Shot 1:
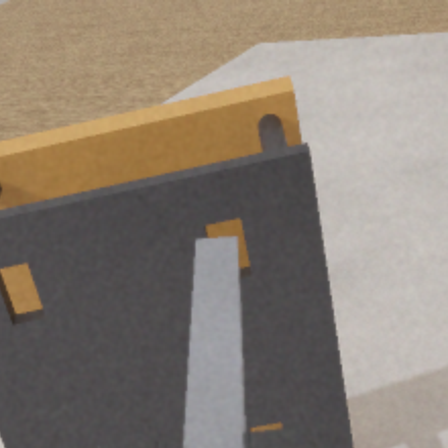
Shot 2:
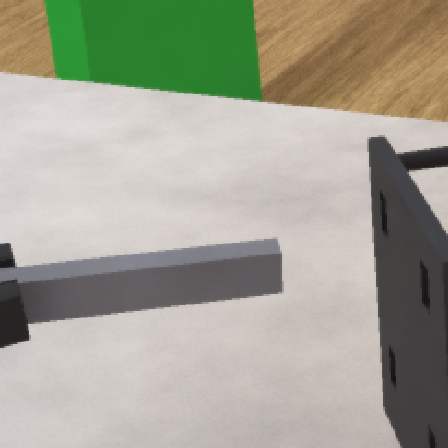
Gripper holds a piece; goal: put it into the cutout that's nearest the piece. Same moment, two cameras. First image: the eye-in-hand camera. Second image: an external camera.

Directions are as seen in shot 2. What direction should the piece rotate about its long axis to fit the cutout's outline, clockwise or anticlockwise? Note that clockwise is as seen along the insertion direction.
Anticlockwise
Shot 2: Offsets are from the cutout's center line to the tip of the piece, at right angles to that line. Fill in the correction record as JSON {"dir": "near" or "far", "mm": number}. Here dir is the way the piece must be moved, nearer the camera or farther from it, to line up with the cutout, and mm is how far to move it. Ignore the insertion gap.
{"dir": "far", "mm": 4.9}
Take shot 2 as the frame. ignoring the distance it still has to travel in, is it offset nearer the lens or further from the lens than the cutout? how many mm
nearer the lens, 4.9 mm
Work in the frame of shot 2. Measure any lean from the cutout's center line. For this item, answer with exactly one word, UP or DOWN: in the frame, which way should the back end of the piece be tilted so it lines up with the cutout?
DOWN
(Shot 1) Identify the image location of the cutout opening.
(228, 251)
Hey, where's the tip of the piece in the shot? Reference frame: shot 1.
(218, 272)
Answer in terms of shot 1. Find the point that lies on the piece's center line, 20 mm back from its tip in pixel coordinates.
(218, 334)
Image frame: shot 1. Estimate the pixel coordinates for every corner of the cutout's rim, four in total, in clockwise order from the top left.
(204, 225), (240, 218), (252, 276), (216, 283)
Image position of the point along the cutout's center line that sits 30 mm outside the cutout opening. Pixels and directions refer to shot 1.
(234, 330)
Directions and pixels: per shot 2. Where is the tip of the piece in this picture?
(280, 265)
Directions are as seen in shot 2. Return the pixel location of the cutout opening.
(425, 287)
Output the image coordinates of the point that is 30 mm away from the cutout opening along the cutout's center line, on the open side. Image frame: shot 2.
(293, 308)
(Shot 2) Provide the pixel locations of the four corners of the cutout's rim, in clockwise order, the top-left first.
(420, 258), (427, 271), (429, 315), (422, 302)
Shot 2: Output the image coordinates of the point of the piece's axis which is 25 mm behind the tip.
(162, 279)
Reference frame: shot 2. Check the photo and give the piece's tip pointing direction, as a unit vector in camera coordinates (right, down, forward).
[0.96, -0.11, 0.26]
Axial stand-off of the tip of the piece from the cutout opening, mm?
32.0 mm
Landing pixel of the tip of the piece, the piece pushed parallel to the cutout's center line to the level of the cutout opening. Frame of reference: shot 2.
(422, 243)
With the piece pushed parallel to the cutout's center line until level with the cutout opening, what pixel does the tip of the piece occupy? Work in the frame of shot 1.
(214, 193)
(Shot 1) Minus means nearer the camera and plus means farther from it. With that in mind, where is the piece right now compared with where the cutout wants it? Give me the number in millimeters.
-10.8 mm
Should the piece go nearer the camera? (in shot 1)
No
